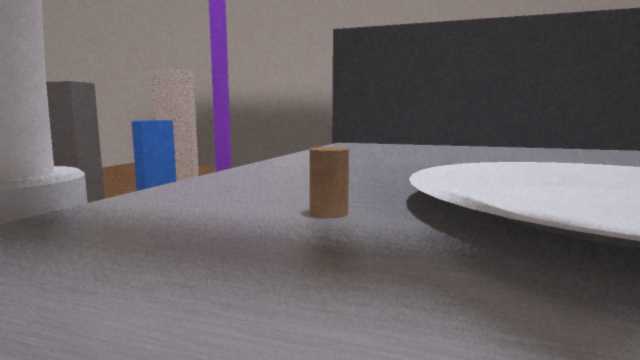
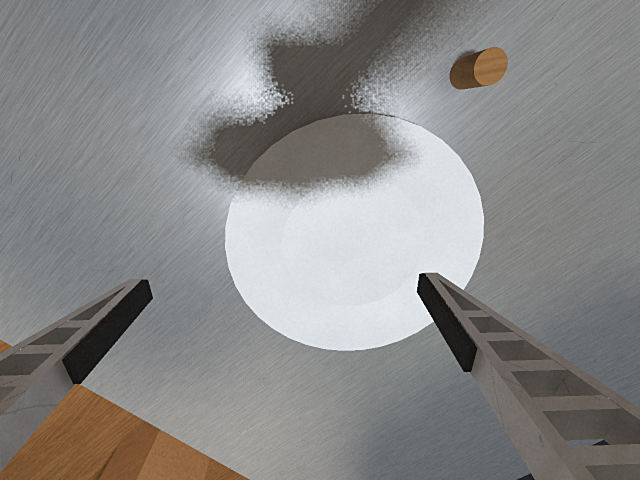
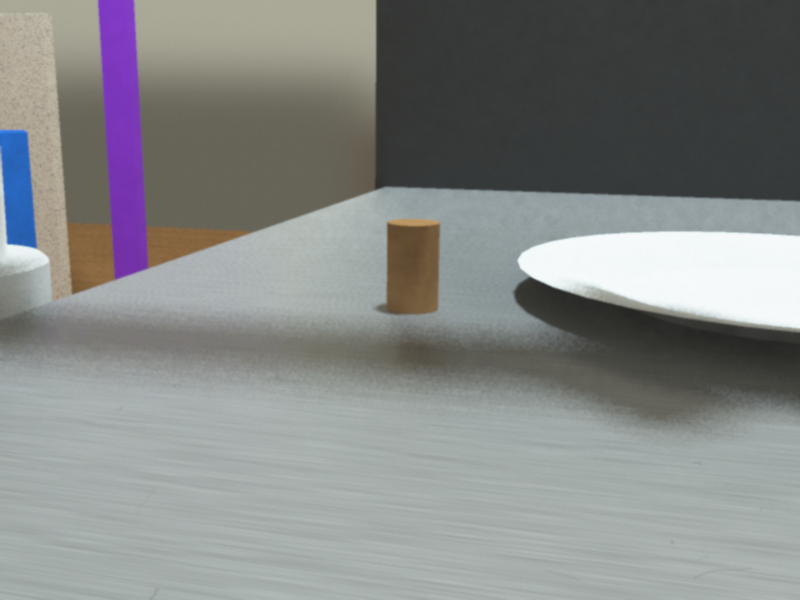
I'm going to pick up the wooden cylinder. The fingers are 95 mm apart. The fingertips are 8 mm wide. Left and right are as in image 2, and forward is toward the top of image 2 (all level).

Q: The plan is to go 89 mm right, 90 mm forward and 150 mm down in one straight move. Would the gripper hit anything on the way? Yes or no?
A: Yes
